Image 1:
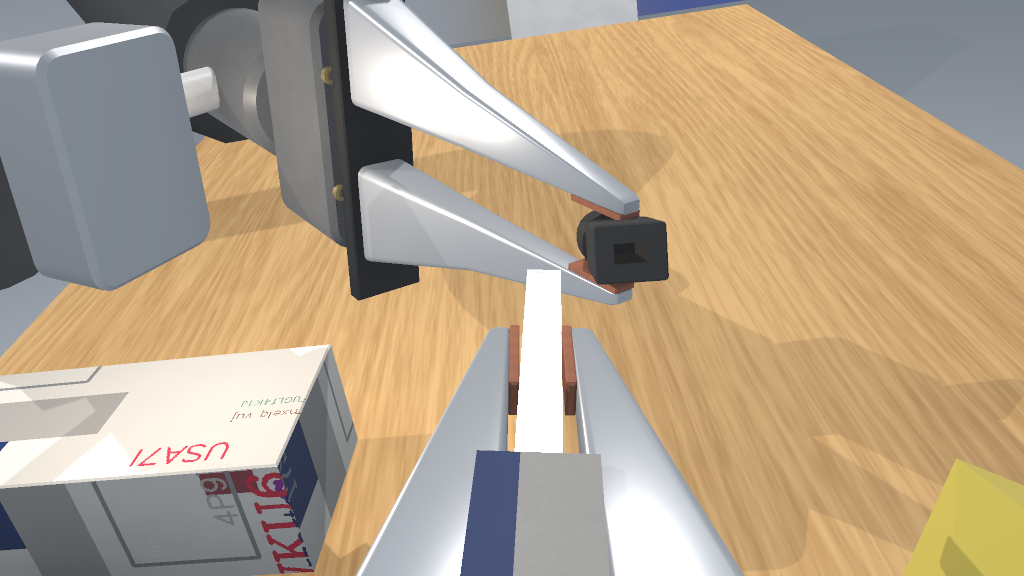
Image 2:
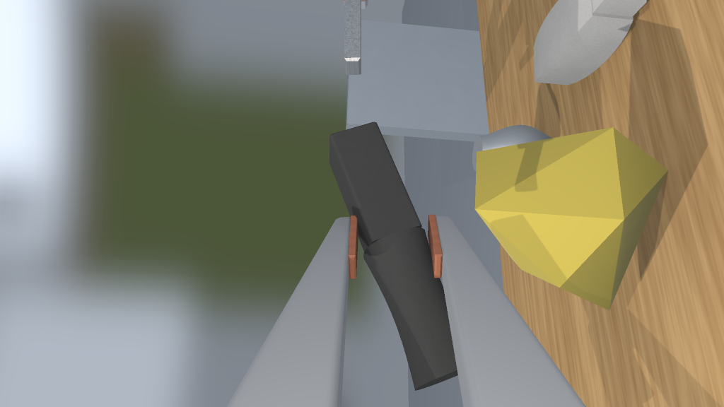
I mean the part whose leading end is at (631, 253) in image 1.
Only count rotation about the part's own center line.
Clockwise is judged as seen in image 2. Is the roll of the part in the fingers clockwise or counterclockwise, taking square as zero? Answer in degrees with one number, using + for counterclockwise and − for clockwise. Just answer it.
-5

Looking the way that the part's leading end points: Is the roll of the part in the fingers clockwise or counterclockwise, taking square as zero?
clockwise

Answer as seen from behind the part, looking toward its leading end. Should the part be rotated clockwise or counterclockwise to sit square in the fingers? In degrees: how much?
5° counterclockwise

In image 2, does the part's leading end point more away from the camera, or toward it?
away

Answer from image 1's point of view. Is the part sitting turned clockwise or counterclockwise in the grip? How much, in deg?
5° counterclockwise
